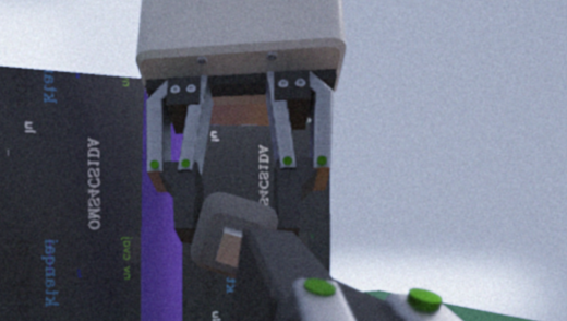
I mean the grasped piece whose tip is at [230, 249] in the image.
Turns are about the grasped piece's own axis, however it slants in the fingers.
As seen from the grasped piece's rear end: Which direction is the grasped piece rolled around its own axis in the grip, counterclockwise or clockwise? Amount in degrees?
17 degrees counterclockwise
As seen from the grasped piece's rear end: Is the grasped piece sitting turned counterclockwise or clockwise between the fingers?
Counterclockwise
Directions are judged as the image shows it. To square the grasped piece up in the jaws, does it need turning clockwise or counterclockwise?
Counterclockwise
